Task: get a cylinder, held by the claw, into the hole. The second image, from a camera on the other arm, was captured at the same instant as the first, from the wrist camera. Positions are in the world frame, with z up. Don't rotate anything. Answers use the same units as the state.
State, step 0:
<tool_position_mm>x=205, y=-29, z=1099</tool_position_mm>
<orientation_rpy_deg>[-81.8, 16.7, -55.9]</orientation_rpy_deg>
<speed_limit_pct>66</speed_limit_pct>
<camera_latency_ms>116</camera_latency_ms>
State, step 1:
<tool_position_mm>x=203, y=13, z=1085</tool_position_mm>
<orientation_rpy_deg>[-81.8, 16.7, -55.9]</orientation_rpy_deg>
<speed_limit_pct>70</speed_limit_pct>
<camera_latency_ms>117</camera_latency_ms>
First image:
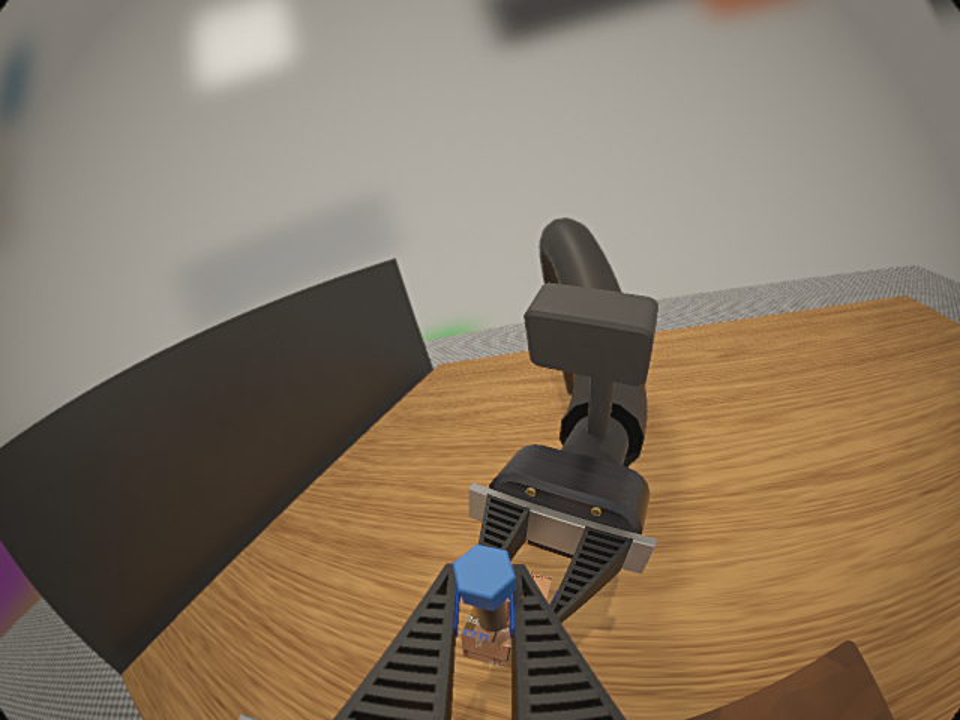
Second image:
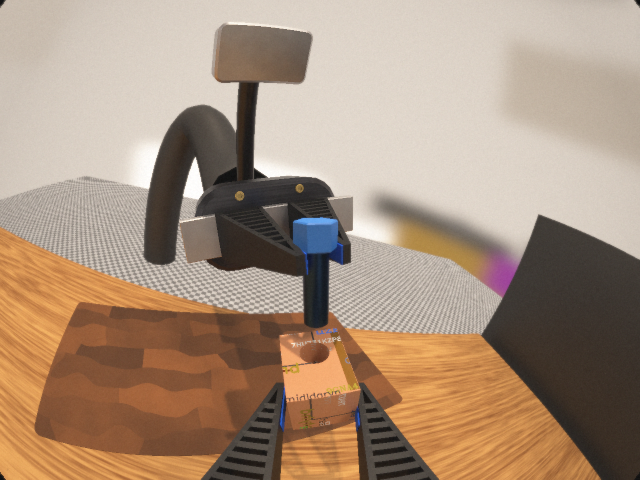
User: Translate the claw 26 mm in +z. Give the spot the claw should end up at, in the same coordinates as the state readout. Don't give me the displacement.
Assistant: x=203, y=13, z=1111
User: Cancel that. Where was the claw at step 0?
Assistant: x=205, y=-29, z=1099
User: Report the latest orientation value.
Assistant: [-81.8, 16.7, -55.9]
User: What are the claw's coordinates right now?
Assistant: x=203, y=13, z=1085
